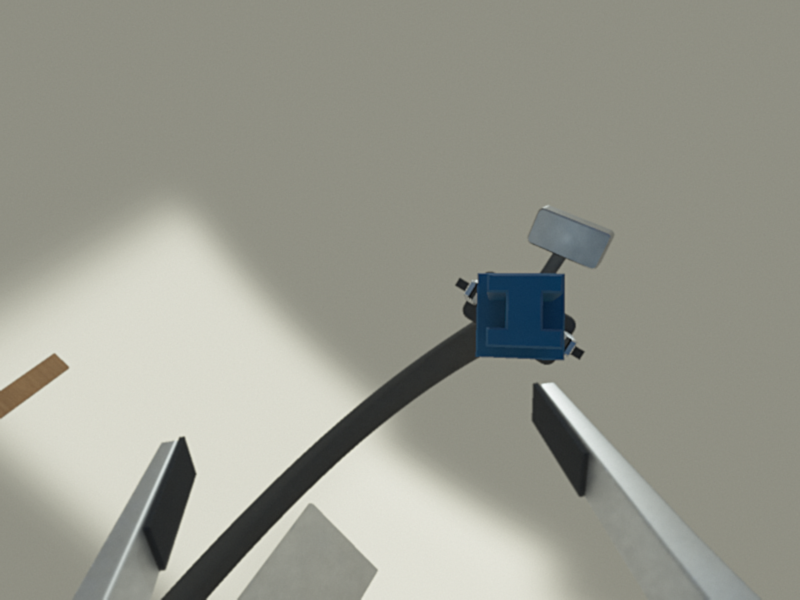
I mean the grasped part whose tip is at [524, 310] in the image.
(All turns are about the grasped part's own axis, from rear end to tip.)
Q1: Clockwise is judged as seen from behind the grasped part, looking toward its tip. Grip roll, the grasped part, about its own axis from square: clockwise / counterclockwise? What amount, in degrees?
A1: 30.1° clockwise
